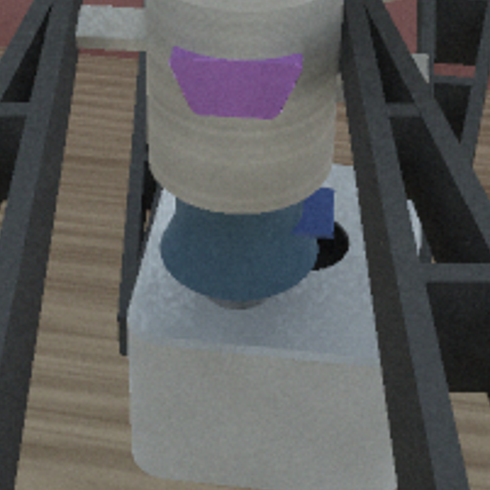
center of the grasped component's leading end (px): (238, 283)
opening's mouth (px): (304, 240)
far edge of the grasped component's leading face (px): (240, 258)
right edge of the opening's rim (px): (347, 242)
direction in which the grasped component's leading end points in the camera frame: [-0.03, 0.86, 0.52]
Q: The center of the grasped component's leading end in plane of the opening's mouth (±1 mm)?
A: yes
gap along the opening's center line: 0.1 mm
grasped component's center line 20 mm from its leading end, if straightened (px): (241, 145)
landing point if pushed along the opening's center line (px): (238, 284)
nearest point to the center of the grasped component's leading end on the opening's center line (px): (304, 239)
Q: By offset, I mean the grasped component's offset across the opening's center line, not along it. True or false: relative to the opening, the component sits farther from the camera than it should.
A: False
